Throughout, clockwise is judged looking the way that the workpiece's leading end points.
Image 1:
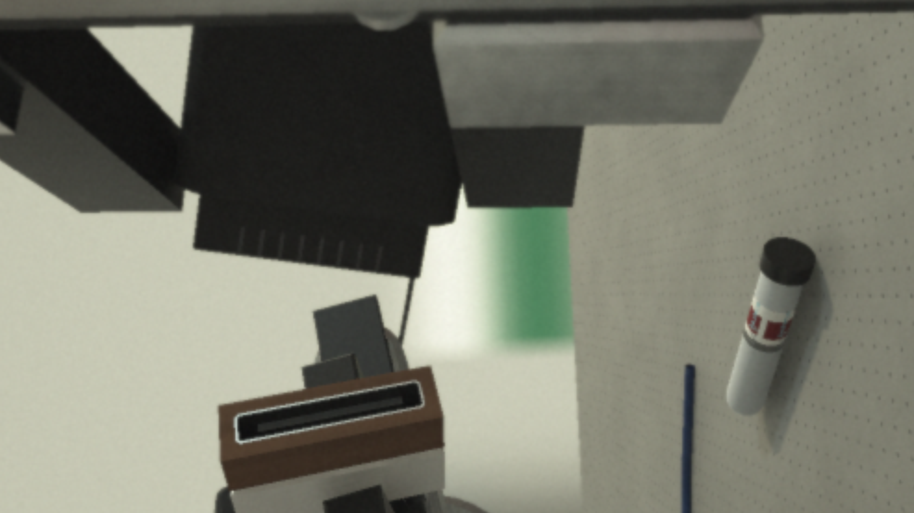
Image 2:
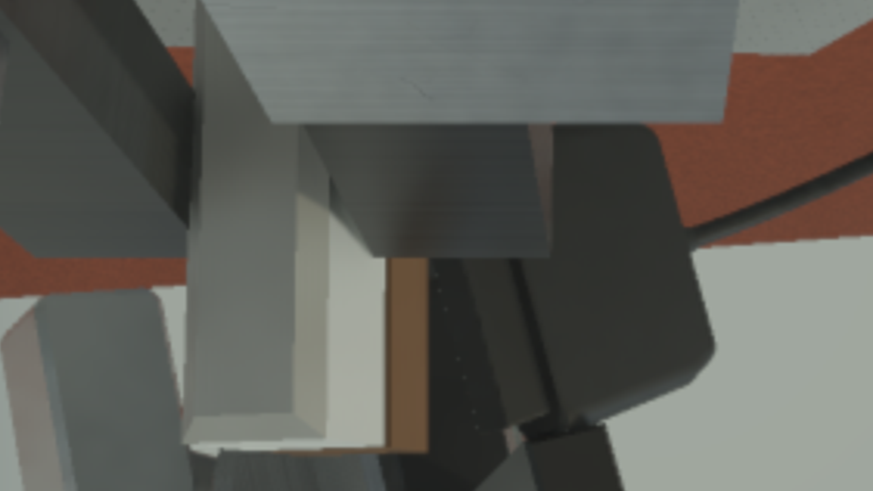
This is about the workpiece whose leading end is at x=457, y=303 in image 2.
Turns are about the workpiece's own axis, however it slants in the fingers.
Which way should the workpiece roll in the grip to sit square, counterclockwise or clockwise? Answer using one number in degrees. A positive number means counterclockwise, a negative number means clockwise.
-10
